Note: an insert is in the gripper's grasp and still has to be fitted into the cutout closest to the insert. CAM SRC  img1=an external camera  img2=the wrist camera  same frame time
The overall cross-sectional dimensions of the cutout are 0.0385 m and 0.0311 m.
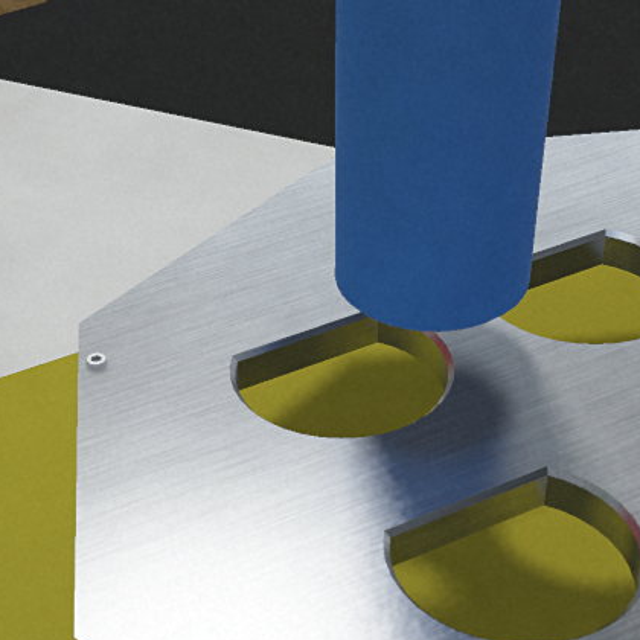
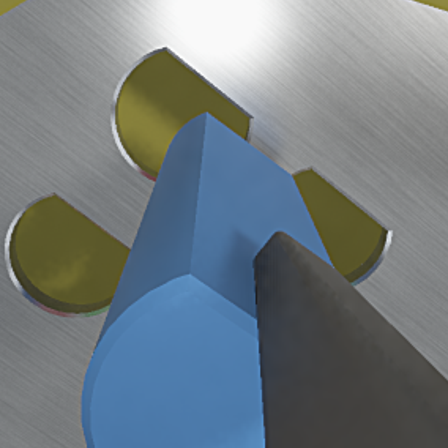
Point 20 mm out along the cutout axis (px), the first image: [341, 273]
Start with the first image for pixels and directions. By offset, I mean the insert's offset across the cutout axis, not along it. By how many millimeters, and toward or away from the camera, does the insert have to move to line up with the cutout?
8.0 mm toward the camera.
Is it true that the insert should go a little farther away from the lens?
No
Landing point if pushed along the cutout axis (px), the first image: [427, 341]
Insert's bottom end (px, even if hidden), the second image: [227, 171]
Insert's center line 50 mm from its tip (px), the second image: [231, 232]
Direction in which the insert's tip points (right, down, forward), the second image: [0.00, -0.27, 0.96]
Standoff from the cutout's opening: 13.7 mm
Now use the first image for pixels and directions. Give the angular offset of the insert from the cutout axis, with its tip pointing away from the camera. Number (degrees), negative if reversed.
0.0
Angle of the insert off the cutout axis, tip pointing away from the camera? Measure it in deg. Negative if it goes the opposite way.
0.0
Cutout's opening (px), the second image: [182, 118]
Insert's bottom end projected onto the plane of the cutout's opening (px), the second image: [226, 160]
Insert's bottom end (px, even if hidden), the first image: [431, 279]
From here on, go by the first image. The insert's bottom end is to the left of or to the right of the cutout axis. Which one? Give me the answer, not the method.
Right
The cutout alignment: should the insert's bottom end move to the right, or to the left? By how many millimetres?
Left, 15.5 mm
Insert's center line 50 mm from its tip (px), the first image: [446, 7]
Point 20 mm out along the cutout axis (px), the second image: [178, 130]
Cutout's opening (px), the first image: [341, 366]
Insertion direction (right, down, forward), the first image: [0.06, 0.75, 0.66]
